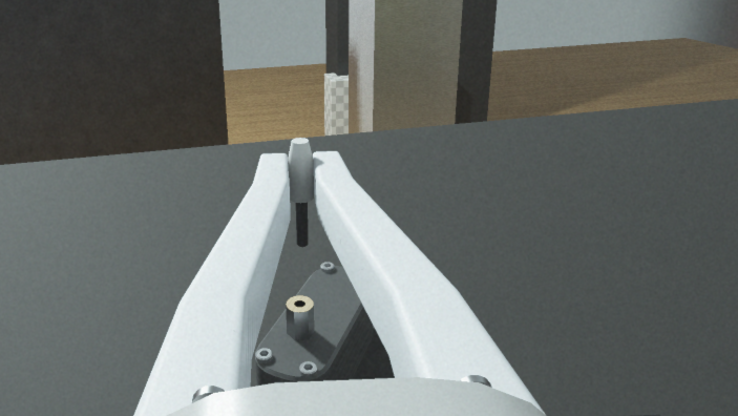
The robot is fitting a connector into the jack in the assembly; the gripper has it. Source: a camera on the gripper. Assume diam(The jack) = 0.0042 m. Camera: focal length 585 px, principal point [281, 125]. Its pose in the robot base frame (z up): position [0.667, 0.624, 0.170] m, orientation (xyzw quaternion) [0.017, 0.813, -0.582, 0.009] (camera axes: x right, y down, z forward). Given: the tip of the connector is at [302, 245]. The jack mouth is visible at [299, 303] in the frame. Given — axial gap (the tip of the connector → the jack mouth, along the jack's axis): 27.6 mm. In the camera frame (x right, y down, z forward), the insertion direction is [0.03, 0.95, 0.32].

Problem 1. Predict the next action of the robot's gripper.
Shift the connector 1.5 mm left and 5.4 mm away from the camera. Then push it straight in.

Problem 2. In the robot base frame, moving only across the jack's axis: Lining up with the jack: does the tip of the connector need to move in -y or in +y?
-y

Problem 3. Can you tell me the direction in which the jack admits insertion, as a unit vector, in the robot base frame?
[0.00, 0.00, -1.00]

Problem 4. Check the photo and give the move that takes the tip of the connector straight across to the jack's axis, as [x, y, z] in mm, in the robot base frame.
[1.3, -5.5, 0.0]

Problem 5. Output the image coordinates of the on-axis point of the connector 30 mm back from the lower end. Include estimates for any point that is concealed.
[300, 163]

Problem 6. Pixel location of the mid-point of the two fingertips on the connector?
[300, 172]

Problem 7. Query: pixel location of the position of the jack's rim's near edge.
[299, 307]

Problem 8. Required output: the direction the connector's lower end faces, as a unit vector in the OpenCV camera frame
[0.03, 0.95, 0.32]

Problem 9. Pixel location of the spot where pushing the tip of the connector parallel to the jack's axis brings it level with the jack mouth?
[304, 313]

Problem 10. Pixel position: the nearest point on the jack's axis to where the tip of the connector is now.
[297, 237]
